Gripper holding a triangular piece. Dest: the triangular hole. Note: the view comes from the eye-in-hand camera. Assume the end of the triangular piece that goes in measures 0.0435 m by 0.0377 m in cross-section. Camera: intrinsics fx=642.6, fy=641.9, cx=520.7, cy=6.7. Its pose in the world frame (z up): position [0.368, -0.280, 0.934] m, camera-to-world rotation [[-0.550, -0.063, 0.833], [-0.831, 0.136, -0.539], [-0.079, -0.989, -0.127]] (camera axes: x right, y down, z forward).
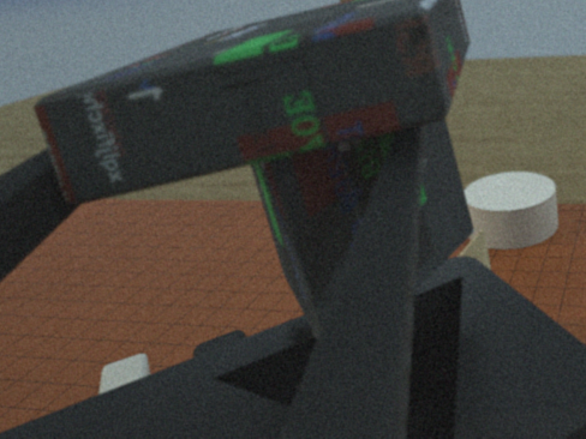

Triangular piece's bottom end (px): x=366, y=285
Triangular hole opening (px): x=377, y=359

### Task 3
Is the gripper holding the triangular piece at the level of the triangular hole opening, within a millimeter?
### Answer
No
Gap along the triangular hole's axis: 8.8 mm
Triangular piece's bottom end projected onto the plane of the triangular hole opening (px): x=371, y=325

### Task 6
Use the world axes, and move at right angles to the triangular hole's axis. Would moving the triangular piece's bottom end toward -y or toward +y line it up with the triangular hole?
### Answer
+y

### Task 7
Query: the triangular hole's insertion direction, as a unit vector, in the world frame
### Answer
[0.00, 0.00, -1.00]

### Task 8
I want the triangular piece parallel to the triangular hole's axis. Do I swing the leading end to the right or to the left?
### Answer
Left

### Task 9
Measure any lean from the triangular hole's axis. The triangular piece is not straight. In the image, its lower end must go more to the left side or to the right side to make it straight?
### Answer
left

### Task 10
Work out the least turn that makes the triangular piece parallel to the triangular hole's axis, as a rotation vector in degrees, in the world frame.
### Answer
[7, -4, 0]

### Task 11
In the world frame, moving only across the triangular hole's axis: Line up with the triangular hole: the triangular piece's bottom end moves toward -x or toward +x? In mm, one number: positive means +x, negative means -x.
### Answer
-11.0

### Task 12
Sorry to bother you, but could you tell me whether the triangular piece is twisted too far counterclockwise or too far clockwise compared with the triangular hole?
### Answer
Clockwise

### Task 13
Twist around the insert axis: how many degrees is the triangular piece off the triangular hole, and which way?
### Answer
32.3°, clockwise

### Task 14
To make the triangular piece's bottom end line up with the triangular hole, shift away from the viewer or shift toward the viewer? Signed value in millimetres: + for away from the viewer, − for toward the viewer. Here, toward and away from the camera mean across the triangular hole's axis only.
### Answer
-11.4

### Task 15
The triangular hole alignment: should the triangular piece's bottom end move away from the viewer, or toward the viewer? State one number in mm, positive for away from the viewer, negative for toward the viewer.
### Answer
-11.4
